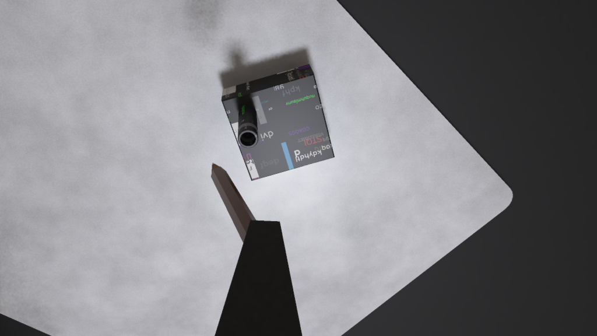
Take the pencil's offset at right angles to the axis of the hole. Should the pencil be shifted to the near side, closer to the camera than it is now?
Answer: Yes

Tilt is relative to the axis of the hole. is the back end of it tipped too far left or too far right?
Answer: right

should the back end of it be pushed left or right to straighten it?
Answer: left

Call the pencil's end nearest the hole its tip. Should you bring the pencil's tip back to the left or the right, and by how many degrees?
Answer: The right, 12°

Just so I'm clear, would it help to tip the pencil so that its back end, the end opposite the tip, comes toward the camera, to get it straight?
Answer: No

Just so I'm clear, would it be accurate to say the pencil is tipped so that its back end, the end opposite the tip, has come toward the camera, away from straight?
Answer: Yes

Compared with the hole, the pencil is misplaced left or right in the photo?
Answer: Left

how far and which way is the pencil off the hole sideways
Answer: 17.8 mm left
